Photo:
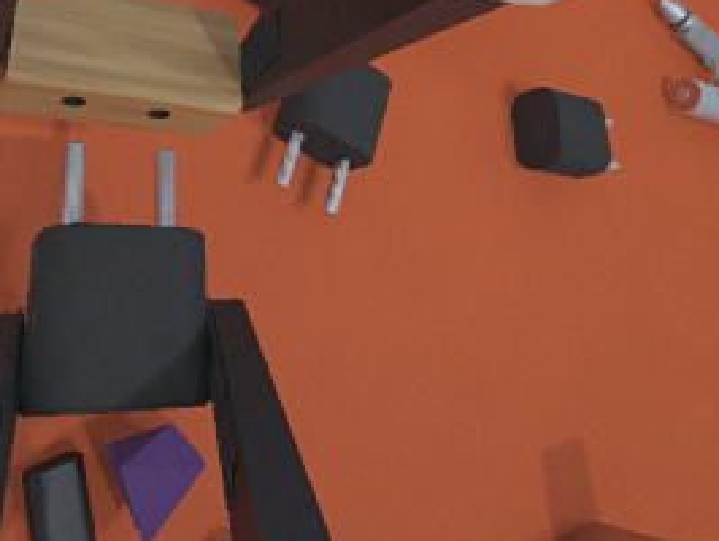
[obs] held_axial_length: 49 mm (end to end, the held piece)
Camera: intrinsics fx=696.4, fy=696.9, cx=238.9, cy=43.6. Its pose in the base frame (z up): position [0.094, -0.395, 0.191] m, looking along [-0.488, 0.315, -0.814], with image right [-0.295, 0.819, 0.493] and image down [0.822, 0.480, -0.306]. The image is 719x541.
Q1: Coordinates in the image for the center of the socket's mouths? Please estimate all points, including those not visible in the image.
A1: (117, 108)
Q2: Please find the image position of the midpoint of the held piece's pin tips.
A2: (121, 147)
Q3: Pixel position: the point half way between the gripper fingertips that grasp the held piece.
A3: (116, 323)
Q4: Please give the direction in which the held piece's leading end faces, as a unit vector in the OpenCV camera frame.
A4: [-0.05, -0.88, 0.47]
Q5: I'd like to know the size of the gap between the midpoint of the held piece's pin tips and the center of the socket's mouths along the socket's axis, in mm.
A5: 10
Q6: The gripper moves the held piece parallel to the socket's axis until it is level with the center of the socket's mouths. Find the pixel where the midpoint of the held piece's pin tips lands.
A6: (123, 105)
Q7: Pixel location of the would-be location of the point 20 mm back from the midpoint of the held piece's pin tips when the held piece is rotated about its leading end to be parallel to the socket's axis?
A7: (118, 244)
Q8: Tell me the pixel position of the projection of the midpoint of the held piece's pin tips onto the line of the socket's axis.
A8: (115, 150)
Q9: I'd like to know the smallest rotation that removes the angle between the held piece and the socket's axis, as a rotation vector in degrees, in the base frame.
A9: [0, 0, -1]
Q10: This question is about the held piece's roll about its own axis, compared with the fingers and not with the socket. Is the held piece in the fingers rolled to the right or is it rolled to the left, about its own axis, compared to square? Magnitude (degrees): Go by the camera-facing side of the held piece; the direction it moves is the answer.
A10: 14° right
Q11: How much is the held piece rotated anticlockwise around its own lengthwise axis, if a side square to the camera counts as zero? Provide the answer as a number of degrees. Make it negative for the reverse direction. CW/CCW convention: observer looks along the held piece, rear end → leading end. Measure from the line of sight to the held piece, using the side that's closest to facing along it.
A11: -13
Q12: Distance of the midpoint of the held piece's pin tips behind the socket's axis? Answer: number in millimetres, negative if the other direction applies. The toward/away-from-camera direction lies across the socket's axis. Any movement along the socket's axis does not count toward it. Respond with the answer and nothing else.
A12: -2
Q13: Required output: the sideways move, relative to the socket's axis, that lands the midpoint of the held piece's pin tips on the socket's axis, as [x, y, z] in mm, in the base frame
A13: [0.5, -0.5, -2.0]
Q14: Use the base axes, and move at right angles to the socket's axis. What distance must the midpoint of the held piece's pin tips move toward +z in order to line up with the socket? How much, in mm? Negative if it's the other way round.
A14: -2
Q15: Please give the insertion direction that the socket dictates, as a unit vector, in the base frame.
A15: [-0.94, -0.31, -0.15]
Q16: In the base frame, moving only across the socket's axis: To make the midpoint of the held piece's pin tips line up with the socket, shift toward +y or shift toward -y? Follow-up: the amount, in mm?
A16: 0 mm
